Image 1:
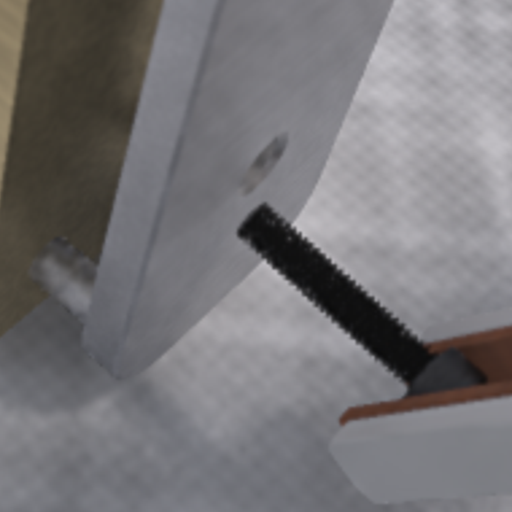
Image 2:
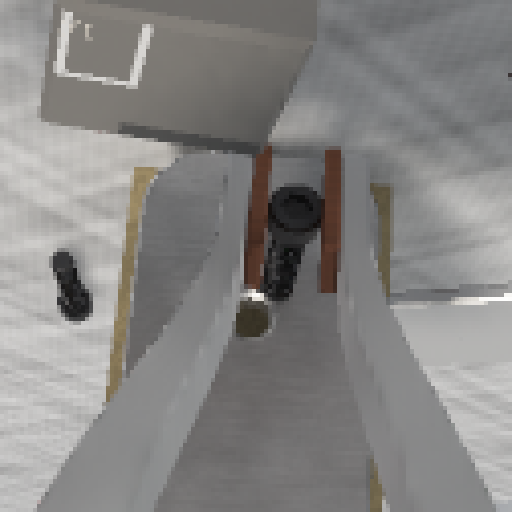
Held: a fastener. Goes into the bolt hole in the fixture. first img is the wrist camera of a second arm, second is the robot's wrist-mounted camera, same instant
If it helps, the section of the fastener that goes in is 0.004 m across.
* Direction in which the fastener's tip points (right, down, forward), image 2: [-0.08, 0.63, 0.77]
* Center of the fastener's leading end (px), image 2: [276, 288]

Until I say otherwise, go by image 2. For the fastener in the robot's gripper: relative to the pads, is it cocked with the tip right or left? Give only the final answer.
Left
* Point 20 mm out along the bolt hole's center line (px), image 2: [255, 255]
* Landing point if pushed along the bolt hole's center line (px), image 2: [275, 293]

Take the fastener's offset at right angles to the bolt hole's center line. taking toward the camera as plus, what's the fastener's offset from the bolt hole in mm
-3.3 mm

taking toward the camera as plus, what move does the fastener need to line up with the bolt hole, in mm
+3.3 mm

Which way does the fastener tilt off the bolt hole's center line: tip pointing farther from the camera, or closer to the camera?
Closer
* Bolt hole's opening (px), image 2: [250, 316]
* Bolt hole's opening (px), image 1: [263, 165]

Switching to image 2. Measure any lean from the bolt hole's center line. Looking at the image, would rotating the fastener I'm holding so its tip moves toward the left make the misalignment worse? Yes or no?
Yes

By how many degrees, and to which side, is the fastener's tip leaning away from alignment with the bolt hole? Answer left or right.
3 degrees, left
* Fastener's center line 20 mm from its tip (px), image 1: [440, 387]
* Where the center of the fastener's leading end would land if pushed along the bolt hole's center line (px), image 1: [234, 206]

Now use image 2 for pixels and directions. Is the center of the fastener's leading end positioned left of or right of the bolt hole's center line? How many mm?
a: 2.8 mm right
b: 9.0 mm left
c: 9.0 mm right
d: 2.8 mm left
a

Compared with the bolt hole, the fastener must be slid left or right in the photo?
Left
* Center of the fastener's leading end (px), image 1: [251, 218]
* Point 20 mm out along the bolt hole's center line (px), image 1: [467, 313]
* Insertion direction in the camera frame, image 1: [-0.71, -0.56, 0.43]
